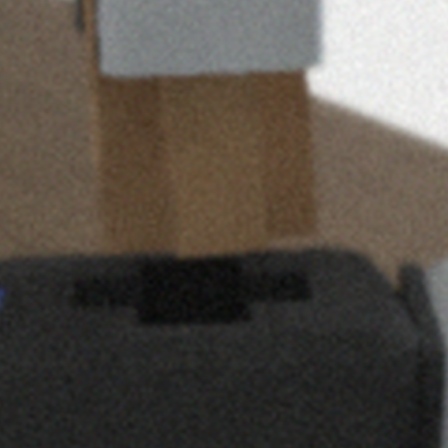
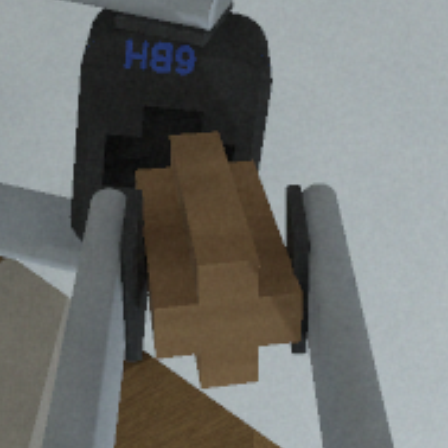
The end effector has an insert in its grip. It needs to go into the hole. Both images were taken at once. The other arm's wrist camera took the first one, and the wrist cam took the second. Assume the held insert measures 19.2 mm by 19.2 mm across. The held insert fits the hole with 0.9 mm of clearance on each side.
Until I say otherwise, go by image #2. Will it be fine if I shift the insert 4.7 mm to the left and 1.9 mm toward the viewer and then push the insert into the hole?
Not yet. Swing the insert's back end 7 degrees to the left and 2 degrees away from the viewer, pivoting on its tip. Twist it 7 degrees clockwise, as seen from its back end. Then make that move, and guide it straight in.

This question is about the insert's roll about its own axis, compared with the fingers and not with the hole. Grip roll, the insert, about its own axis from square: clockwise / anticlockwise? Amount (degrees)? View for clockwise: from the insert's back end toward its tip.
0 degrees
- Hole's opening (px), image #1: (192, 289)
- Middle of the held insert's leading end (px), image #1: (207, 239)
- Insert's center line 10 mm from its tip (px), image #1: (200, 131)
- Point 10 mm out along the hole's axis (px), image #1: (190, 179)
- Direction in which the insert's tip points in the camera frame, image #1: [0.06, 1.00, 0.03]
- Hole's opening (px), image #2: (168, 165)
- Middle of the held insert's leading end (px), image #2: (195, 186)
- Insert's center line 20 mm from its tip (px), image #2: (211, 251)
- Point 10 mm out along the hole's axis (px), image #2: (165, 196)
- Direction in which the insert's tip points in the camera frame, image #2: [-0.22, -0.37, 0.90]
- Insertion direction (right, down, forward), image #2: [-0.09, -0.40, 0.91]
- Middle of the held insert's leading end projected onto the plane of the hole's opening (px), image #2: (195, 176)
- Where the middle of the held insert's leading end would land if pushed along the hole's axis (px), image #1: (208, 274)

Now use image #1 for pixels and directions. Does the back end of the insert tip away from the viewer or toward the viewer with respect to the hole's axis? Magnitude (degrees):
Away, 7 degrees

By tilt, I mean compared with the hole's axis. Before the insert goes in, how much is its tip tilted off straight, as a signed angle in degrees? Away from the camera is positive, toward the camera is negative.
-7°
